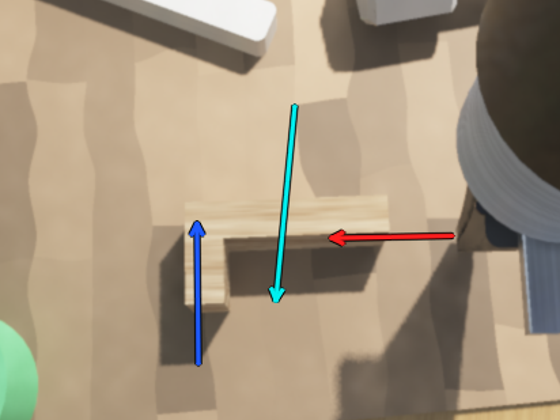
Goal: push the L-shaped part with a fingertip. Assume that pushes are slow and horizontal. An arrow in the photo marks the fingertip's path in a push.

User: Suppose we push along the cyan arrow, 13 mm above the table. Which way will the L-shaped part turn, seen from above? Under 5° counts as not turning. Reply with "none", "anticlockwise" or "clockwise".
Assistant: clockwise
